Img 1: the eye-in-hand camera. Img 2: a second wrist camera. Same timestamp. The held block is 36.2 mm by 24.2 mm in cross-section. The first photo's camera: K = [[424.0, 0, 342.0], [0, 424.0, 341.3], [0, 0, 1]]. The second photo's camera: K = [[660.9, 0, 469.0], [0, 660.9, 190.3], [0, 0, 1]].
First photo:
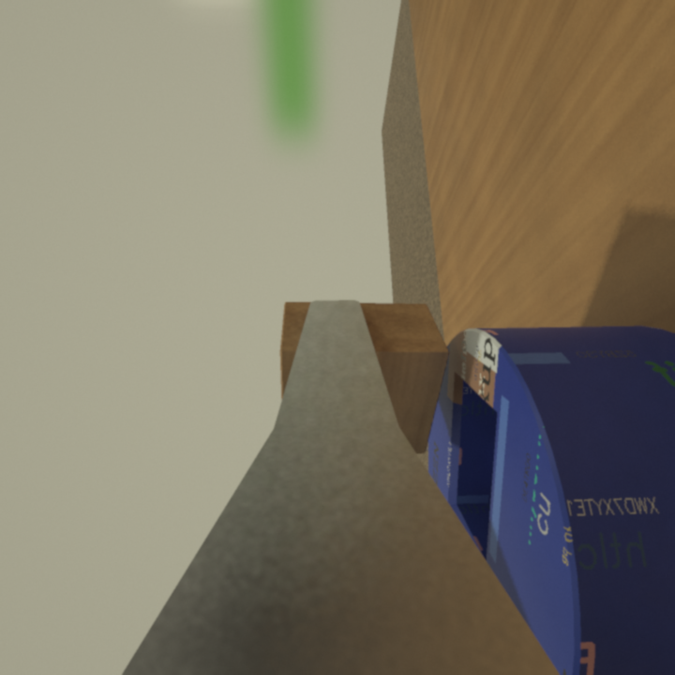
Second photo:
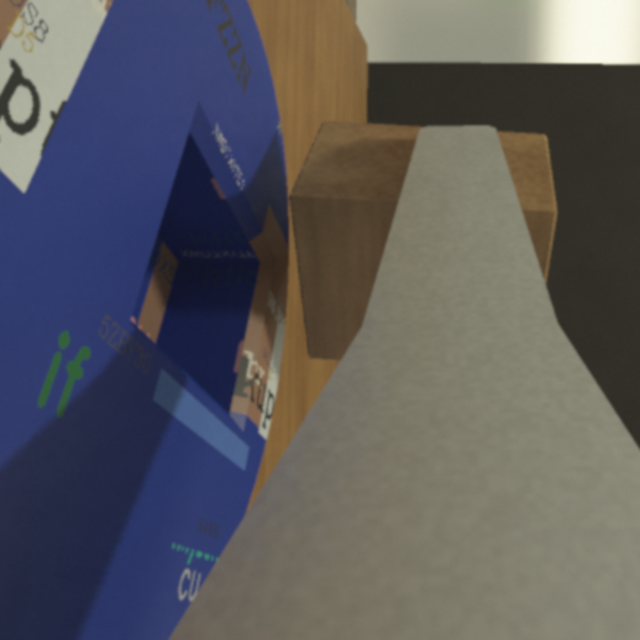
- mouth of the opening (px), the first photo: [468, 467]
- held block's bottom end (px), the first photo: [426, 378]
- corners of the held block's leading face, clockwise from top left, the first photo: [427, 305], [449, 352], [425, 451], [409, 397]
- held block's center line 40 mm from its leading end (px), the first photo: [288, 378]
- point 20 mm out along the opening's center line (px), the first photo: [391, 469]
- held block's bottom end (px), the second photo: [314, 239]
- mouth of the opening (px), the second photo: [223, 281]
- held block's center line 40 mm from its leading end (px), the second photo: [533, 252]
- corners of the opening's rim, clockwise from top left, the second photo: [200, 122], [271, 262], [242, 414], [142, 313]
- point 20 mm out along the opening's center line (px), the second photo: [361, 282]
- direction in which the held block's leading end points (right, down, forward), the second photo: [-1.00, -0.06, -0.01]
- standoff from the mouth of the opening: 7.4 mm
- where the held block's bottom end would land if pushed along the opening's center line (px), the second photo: [274, 239]
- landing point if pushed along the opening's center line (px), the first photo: [451, 378]

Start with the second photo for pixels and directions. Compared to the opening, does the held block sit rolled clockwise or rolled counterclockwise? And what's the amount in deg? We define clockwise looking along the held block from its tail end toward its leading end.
clockwise, 22°

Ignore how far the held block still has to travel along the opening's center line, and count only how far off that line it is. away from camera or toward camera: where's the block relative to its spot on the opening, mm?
away from camera, 24.9 mm

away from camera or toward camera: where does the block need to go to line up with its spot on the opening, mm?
toward camera, 24.9 mm

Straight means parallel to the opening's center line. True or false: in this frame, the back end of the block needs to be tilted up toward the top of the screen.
True

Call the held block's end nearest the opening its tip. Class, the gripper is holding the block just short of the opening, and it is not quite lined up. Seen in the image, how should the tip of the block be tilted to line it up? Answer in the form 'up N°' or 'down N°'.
down 3°

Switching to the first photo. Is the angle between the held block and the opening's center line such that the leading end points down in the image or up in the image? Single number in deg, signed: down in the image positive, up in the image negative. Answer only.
1

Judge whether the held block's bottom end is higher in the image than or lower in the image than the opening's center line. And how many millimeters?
higher, 24.2 mm

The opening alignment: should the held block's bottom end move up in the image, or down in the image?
down
